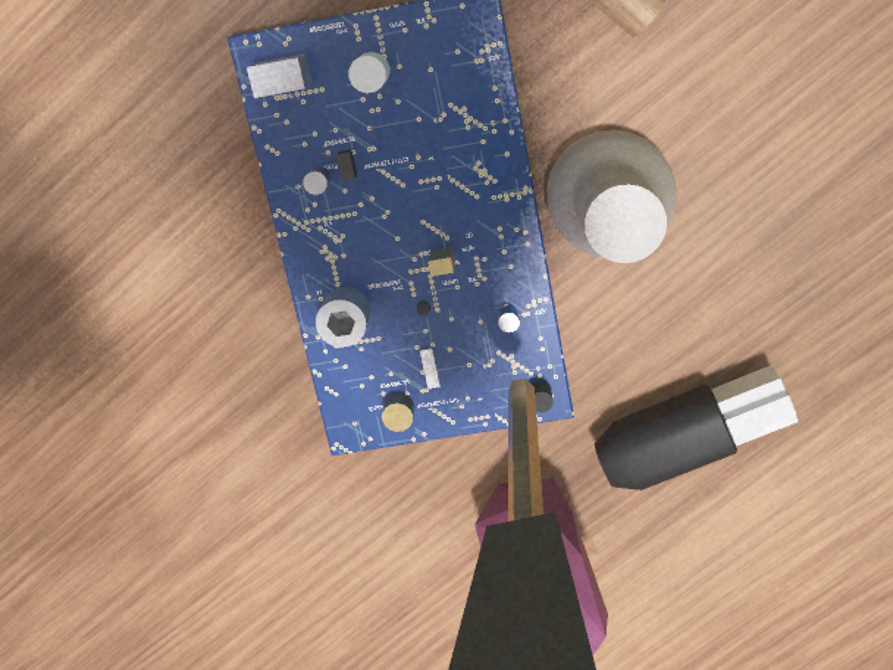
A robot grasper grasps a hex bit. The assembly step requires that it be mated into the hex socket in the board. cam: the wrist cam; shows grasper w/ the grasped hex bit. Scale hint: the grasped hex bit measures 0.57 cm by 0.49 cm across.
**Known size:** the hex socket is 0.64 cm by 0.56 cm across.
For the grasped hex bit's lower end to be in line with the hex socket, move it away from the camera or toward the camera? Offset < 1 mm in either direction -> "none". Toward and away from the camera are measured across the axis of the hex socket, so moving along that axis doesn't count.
toward
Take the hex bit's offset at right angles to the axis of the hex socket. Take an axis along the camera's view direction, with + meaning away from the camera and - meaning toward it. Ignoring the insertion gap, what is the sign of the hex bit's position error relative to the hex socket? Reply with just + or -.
+
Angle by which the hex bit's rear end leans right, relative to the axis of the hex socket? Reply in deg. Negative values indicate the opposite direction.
-1
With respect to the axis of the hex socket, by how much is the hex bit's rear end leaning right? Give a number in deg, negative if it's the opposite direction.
-1
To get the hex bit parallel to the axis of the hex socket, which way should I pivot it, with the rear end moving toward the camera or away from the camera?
away
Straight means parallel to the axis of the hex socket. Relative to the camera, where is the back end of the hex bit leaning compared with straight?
Toward the camera
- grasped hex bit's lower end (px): [521, 389]
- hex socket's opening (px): [340, 323]
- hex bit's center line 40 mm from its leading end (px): [525, 493]
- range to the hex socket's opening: 19.6 cm
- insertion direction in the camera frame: [0.02, -0.24, 0.97]
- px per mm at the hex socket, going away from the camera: 4.3
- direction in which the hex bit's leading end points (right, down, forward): [0.03, -0.19, 0.98]
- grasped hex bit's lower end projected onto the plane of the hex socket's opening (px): [520, 371]
